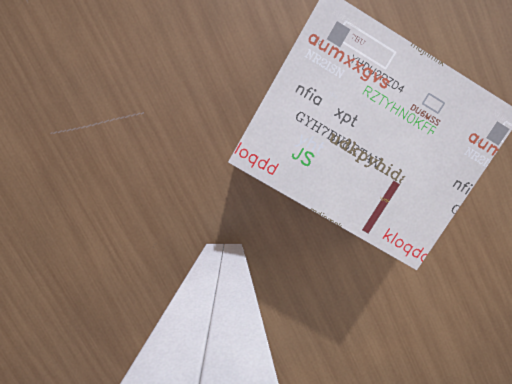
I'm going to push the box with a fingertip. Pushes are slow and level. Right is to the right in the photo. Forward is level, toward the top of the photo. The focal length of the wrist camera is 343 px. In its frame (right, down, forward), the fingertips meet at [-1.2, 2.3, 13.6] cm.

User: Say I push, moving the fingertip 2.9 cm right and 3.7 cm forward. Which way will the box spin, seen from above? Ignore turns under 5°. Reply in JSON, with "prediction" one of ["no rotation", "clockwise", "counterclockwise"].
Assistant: {"prediction": "clockwise"}

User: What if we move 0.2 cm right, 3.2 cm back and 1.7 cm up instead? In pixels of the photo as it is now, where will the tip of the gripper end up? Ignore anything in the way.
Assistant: [227, 349]
